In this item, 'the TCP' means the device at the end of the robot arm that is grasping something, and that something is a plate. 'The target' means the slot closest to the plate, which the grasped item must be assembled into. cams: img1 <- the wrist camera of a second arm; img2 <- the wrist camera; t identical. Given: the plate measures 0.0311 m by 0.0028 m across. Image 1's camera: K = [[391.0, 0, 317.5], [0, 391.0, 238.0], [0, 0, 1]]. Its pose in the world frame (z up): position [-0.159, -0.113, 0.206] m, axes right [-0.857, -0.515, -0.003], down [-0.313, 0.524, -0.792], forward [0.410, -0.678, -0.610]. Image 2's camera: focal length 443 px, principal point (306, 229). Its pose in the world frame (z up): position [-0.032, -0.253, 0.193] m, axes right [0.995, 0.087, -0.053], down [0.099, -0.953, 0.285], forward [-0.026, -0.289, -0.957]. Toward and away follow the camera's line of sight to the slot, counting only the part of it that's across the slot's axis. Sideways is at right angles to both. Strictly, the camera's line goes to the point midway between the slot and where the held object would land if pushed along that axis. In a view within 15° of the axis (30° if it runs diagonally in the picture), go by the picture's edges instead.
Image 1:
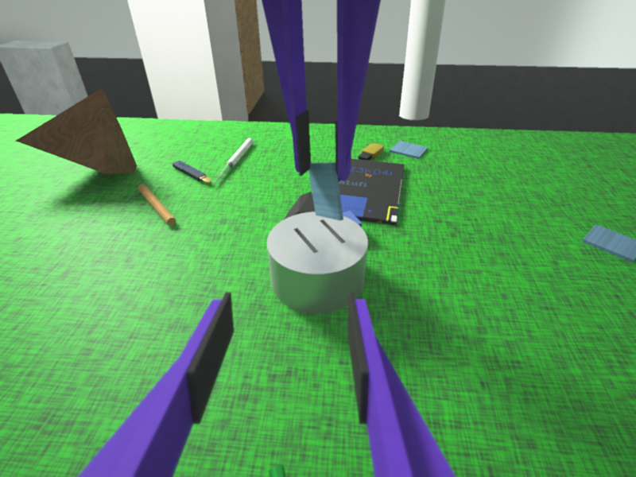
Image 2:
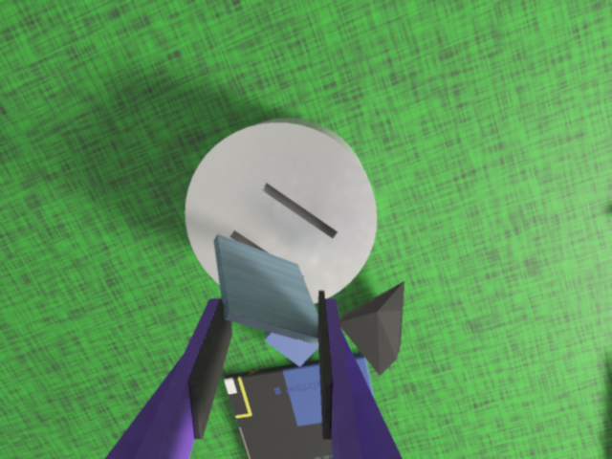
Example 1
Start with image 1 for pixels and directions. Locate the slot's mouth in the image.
(332, 230)

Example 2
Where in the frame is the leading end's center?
(329, 217)

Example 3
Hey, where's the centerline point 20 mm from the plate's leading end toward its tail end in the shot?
(324, 188)

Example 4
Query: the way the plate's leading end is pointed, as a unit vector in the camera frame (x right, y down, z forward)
[0.15, 0.95, 0.27]

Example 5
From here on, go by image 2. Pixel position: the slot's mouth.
(267, 256)

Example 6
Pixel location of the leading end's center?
(257, 252)

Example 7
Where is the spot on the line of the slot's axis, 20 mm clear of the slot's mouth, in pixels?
(259, 277)

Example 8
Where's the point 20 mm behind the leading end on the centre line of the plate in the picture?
(267, 290)

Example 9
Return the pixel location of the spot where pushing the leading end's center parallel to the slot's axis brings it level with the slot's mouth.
(264, 237)

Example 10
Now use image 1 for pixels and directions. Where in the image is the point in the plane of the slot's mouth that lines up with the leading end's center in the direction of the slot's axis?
(328, 236)

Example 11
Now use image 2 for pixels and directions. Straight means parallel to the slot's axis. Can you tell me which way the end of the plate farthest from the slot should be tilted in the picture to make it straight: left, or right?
Left

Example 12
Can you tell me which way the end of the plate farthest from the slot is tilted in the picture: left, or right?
Right

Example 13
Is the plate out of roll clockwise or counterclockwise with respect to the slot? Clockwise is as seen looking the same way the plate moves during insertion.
counterclockwise

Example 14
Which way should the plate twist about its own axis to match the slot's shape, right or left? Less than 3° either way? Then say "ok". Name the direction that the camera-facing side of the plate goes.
right

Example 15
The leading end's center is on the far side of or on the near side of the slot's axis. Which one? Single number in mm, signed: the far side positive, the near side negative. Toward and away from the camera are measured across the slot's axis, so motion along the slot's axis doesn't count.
-6.6

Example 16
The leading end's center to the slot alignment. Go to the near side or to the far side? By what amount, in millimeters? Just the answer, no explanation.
6.6 mm to the far side

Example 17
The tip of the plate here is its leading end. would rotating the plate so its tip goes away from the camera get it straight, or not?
yes

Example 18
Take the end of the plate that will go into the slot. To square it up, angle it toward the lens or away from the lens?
Away from the lens

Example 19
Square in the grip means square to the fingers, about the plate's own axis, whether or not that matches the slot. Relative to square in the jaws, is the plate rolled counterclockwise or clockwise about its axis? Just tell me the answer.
clockwise

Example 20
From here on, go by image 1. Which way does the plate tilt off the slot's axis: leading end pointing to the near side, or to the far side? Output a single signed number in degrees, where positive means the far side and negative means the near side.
-21

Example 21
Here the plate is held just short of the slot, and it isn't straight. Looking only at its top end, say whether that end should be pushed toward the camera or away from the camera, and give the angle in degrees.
Toward the camera, 21°

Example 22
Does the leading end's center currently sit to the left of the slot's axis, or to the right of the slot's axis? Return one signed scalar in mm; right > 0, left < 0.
-2.3

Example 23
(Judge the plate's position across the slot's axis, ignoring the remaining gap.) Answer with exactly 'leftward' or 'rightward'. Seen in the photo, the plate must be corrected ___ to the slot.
rightward

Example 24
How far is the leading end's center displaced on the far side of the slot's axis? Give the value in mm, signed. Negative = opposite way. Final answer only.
-7.3

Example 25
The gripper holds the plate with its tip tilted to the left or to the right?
The tip is tilted to the right.
